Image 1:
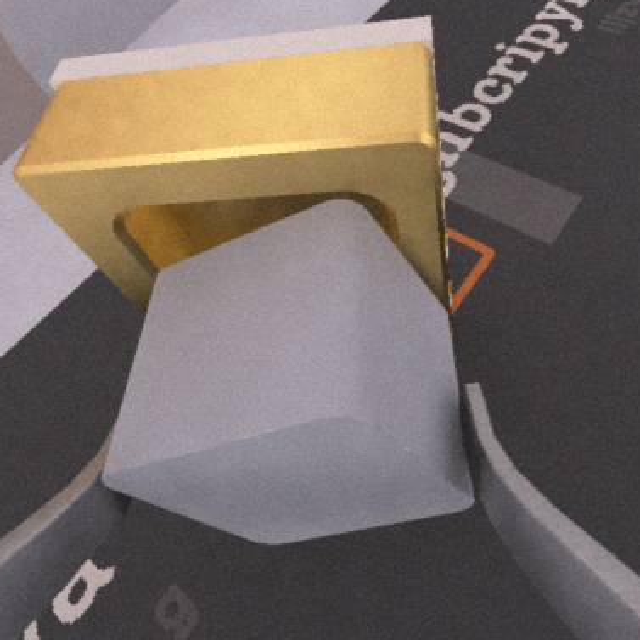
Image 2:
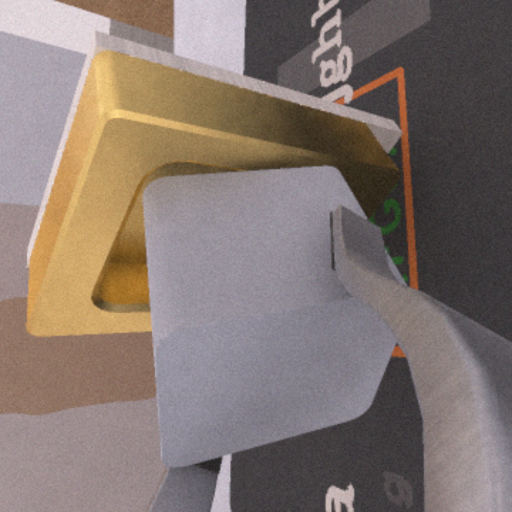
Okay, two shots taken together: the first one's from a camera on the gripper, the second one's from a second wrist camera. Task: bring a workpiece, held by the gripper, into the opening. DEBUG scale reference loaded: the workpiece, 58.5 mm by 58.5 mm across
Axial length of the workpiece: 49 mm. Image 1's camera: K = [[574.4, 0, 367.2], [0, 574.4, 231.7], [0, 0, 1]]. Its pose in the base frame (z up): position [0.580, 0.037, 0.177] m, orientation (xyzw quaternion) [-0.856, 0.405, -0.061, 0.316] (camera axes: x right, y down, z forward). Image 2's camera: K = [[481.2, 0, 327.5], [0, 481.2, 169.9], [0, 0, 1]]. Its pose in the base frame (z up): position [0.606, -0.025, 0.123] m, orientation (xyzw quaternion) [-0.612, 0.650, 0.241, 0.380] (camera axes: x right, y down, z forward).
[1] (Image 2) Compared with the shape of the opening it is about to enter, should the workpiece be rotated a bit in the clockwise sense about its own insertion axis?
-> Yes
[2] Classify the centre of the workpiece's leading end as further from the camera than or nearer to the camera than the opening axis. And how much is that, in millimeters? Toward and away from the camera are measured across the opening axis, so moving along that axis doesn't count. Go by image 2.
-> nearer, 5 mm
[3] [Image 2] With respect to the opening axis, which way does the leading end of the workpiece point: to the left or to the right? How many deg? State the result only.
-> right, 2°
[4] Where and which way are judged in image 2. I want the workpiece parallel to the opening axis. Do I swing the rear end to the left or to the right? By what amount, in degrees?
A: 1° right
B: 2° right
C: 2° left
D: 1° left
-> B
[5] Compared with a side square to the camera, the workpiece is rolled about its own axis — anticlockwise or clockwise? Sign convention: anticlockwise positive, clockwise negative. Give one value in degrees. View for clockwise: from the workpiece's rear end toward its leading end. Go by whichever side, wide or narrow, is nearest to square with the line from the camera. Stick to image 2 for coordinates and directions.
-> -15
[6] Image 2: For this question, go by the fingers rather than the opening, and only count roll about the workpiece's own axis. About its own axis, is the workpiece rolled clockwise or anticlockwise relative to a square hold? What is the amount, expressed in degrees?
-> anticlockwise, 26°
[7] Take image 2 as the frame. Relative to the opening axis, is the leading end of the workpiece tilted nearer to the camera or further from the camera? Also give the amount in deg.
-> further, 6°
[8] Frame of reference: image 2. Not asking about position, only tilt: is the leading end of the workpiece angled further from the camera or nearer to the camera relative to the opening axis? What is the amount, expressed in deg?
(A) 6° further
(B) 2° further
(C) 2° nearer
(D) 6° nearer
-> A
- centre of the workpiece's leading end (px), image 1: (309, 299)
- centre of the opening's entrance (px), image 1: (279, 280)
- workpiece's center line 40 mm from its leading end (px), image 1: (302, 450)
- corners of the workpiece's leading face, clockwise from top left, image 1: (145, 275), (351, 189), (454, 321), (281, 373)
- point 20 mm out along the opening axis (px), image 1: (269, 349)
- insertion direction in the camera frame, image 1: [0.03, -0.81, 0.59]
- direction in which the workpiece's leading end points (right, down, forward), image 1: [-0.03, -0.74, 0.67]
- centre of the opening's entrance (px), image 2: (221, 249)
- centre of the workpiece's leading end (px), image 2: (244, 244)
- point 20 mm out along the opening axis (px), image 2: (236, 300)
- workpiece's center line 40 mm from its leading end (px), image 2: (275, 352)
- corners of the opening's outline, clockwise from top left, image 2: (156, 161), (345, 192), (264, 306), (91, 309)
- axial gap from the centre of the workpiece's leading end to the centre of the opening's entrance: 4 mm
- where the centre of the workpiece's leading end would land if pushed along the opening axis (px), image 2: (240, 233)
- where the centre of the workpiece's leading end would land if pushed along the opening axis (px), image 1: (311, 285)
